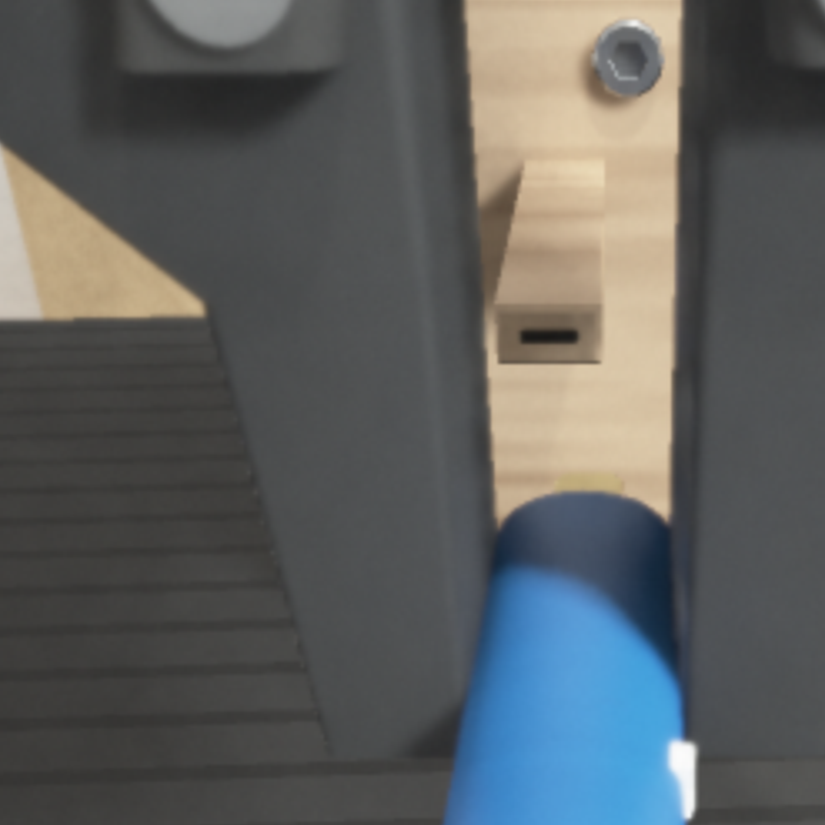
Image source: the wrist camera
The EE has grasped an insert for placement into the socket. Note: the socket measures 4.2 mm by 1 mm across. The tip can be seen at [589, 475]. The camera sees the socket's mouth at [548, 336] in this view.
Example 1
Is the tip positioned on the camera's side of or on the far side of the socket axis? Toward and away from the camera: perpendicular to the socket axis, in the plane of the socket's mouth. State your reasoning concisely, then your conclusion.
Tip at [589, 475], socket at [548, 336]
Gap along the axis ≈ 20.3 mm
Pushed straight in, it lands at [593, 351]
Its miss has a component of 10.7 px away from the camera
Scale that way ≈ 14.23 px/mm
Offset = 10.7 / 14.23 = 0.8 mm
Answer: far side
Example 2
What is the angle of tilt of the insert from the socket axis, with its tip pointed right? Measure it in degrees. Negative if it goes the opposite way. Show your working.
Tip at [589, 475]
20 mm back along its center line: [576, 664]
If it were straight, that would be at [583, 664]
The difference has a component of 7.1 px left
At about 22.21 px/mm, that's 7.1 / 22.21 = 0.3 mm
Its rear end leans asin(0.3 / 20) = 1° that way, so its tip points right
Answer: 1
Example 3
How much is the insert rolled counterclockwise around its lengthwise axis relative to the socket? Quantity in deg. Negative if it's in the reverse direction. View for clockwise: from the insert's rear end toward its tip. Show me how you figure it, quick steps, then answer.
Across its tip, its midline runs from [566, 475] to [612, 475]
Matched to the socket, that would run from [566, 475] to [612, 475]
So it's rolled about 0°
Answer: 0
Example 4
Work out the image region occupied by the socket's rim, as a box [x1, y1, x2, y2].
[518, 329, 579, 343]
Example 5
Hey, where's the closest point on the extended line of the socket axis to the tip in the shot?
[535, 459]
